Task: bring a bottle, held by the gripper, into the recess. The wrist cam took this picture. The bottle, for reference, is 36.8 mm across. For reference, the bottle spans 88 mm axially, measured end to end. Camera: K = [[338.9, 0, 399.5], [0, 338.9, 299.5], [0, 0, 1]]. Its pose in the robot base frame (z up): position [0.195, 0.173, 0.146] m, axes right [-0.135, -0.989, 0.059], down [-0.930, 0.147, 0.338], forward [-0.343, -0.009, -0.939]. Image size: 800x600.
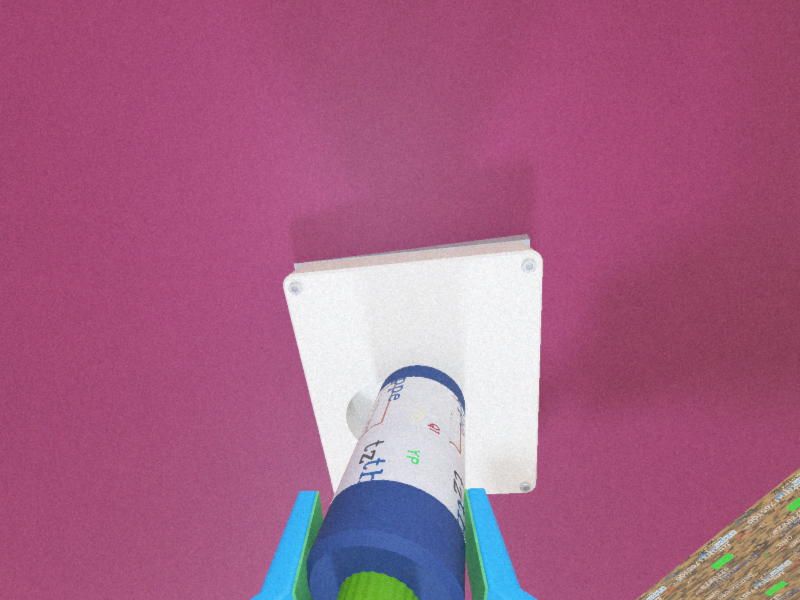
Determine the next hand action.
Swing the bottle's back end 8° right and 2° farther from the camera, pivoting on its leading end. Move the bottle 14 mm left and 12 mm farther from the camera. Then push it straight in.

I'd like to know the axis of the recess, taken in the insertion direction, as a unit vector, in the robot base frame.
[0.00, -0.11, -0.99]

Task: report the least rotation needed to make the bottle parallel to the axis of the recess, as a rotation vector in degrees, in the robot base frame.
[7, -4, 0]

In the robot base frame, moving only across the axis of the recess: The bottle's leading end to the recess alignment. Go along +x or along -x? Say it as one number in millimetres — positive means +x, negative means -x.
-10

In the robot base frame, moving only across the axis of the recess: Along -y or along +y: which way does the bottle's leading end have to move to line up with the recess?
+y
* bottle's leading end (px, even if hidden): [421, 401]
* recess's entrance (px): [388, 418]
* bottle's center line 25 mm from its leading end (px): [413, 441]
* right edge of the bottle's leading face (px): [460, 407]
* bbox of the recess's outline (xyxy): [346, 382, 432, 452]
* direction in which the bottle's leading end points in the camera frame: [0.18, -0.30, 0.94]
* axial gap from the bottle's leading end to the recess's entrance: 2 mm
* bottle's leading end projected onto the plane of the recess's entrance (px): [421, 397]
